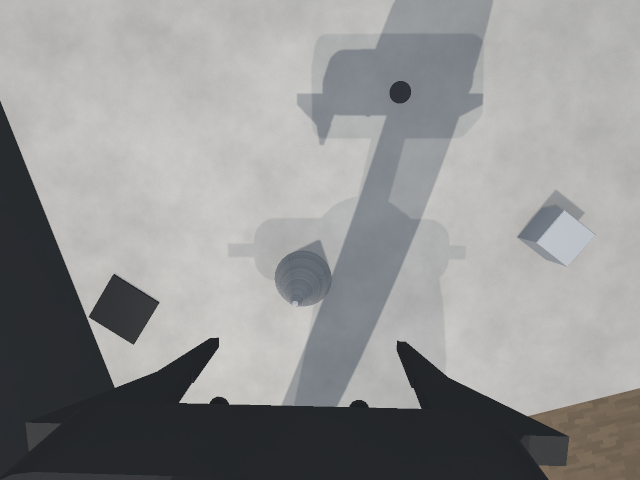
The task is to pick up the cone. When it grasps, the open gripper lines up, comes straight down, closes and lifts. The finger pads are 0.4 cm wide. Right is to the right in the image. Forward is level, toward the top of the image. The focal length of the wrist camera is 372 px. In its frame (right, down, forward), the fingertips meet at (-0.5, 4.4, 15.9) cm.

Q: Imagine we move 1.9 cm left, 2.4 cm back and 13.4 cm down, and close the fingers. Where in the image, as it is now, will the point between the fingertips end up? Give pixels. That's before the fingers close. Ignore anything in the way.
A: (295, 301)

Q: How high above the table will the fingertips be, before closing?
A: 7.4 cm

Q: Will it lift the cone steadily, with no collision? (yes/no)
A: yes

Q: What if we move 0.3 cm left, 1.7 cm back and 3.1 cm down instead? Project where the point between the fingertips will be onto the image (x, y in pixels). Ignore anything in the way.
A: (306, 349)

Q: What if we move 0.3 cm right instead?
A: (313, 343)

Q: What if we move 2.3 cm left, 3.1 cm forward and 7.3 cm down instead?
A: (277, 245)

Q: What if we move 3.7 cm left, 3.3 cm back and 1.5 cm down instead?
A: (233, 394)

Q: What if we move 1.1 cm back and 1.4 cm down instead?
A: (309, 353)

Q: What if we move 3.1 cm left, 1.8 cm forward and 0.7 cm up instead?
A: (228, 306)

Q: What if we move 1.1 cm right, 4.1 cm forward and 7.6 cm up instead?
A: (333, 307)

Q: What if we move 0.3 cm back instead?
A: (307, 349)
